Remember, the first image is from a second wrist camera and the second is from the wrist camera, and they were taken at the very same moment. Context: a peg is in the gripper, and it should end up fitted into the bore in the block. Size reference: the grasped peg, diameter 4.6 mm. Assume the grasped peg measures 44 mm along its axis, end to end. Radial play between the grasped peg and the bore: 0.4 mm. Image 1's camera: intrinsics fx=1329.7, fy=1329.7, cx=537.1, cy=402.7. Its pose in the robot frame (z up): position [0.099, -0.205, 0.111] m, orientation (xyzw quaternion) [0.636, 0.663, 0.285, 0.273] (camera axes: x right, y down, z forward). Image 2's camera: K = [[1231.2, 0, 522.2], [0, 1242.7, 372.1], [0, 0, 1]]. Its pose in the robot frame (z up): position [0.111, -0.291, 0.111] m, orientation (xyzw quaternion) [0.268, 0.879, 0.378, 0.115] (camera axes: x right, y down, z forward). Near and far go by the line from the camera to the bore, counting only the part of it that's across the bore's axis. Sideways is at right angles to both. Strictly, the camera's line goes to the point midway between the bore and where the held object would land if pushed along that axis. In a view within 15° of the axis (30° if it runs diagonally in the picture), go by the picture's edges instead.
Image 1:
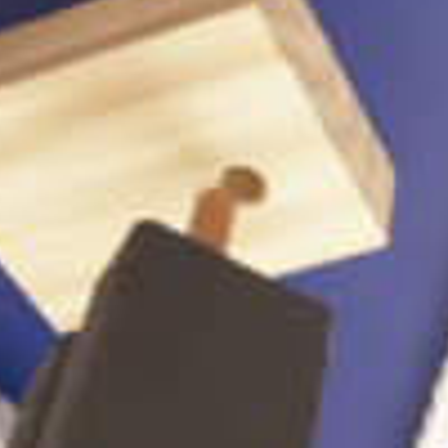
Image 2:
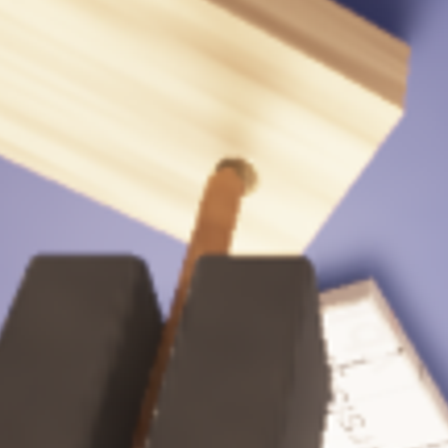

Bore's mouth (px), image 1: [241, 187]
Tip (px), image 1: [220, 189]
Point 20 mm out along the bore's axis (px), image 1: [211, 308]
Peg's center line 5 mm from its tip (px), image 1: [213, 217]
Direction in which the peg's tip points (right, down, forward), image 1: [0.00, -0.73, 0.69]
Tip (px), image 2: [229, 172]
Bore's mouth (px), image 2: [235, 176]
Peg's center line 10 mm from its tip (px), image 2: [214, 227]
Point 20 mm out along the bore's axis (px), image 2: [205, 290]
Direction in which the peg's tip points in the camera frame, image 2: [0.00, -0.73, 0.69]
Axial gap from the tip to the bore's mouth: 2 mm
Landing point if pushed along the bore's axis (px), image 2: [232, 162]
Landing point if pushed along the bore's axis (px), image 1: [223, 178]

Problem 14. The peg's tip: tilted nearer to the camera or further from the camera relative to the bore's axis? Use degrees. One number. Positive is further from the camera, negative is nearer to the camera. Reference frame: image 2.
0

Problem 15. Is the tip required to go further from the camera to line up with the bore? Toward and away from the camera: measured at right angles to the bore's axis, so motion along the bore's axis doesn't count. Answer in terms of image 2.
Yes
